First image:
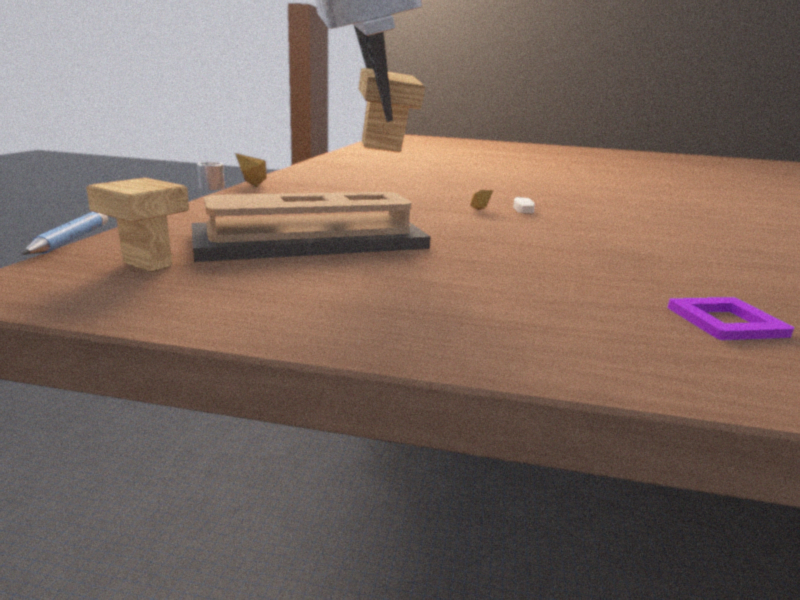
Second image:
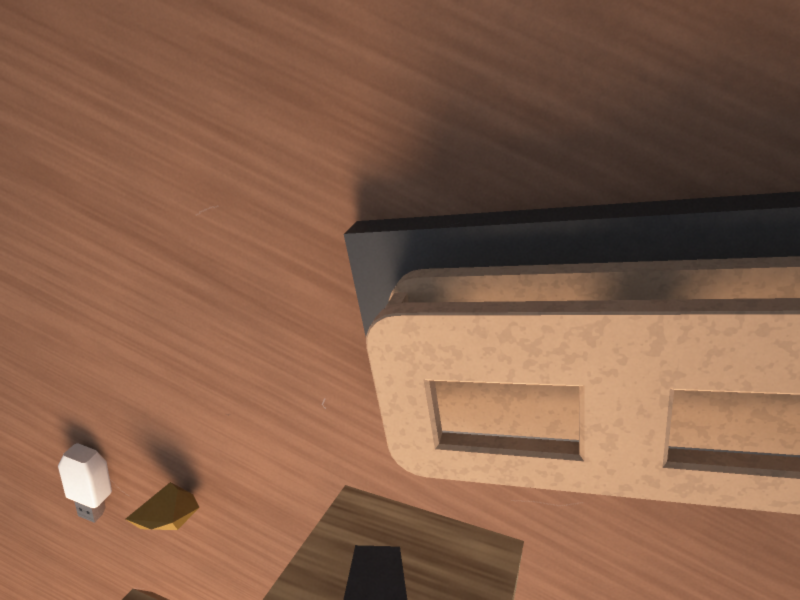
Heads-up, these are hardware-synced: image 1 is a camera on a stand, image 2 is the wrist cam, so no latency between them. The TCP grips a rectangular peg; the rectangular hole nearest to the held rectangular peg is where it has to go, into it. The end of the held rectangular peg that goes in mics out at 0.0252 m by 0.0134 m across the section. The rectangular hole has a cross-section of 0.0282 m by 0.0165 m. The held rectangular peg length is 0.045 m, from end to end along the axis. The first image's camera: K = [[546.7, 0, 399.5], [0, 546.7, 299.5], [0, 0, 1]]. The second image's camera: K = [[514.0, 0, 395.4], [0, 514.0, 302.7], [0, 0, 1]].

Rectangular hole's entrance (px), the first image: (367, 197)
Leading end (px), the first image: (380, 148)
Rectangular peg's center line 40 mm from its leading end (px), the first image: (390, 84)
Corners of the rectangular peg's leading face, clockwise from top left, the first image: (362, 143), (396, 148), (399, 152), (364, 148)
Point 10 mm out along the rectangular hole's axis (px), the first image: (367, 182)
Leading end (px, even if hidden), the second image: (428, 543)
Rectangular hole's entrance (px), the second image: (503, 420)
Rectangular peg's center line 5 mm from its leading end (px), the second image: (417, 570)
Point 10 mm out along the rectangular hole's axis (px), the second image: (497, 456)
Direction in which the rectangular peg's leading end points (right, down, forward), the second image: [0.36, -0.32, 0.88]
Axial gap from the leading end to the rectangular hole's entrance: 33.3 mm
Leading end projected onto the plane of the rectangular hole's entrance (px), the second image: (466, 396)
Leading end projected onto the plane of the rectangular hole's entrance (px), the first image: (379, 198)
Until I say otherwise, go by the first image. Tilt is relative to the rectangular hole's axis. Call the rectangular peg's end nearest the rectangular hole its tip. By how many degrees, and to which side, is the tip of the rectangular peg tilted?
7° to the left
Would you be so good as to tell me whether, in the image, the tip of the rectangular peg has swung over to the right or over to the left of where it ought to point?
It has swung 7° over to the left.
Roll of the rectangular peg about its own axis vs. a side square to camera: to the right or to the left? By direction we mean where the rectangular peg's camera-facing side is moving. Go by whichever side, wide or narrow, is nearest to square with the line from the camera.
Right
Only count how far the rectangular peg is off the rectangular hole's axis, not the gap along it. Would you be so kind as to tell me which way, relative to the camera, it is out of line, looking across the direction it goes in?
Toward the camera
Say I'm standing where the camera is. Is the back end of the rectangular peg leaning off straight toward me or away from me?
Toward
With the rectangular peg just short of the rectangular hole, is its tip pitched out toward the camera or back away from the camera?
Back away from the camera
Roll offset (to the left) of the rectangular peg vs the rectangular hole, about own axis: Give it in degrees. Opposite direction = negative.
9
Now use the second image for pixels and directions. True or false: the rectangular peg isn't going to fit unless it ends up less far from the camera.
False
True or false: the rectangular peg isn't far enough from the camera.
True
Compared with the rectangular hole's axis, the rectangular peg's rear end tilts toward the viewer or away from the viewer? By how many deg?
Toward, 8 degrees
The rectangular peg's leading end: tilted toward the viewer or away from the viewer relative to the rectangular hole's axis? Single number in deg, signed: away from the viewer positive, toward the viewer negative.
8
